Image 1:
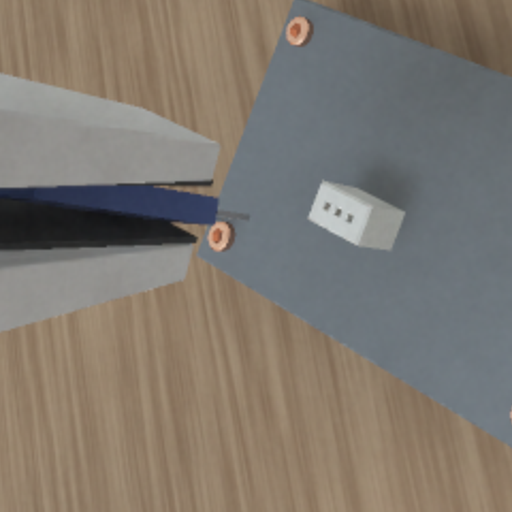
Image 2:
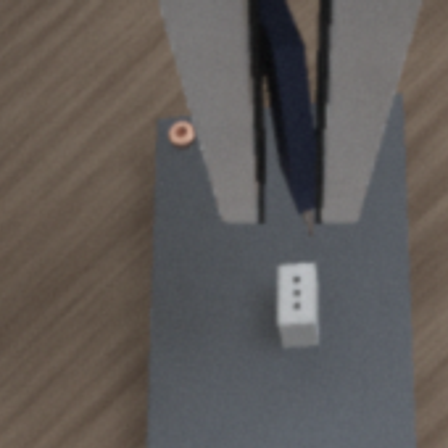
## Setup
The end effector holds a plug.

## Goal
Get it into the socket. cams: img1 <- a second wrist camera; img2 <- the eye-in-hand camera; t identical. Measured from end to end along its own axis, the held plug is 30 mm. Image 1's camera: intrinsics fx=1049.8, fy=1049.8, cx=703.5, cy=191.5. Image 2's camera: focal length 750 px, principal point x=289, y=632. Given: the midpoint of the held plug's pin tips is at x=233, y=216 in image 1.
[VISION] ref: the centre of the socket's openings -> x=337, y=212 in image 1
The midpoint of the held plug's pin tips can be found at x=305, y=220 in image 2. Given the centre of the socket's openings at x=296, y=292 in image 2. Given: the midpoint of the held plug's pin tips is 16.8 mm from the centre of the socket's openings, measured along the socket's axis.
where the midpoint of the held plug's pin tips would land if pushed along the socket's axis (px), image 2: x=315, y=291
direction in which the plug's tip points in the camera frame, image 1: [0.41, 0.15, 0.90]
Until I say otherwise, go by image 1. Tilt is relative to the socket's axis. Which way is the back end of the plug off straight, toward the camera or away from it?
Toward the camera, by 2.5°.
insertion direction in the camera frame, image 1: [0.45, 0.16, 0.88]
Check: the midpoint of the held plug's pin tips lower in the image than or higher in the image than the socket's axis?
lower
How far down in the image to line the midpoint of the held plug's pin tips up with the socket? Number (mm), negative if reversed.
-3.1
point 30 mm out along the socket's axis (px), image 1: x=153, y=178
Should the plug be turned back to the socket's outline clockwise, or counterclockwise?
clockwise
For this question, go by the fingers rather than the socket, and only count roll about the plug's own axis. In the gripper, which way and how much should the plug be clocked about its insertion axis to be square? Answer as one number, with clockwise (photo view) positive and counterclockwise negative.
18.0°
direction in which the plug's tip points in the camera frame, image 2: [0.13, 0.22, 0.97]
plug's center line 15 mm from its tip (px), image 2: x=293, y=133
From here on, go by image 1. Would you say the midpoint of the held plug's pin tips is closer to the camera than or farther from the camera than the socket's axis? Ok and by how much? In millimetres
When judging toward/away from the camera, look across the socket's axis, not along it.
0.8 mm farther
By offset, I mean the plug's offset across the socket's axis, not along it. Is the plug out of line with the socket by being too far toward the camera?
No
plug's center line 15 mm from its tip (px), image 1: x=133, y=200
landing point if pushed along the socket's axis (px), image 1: x=329, y=232
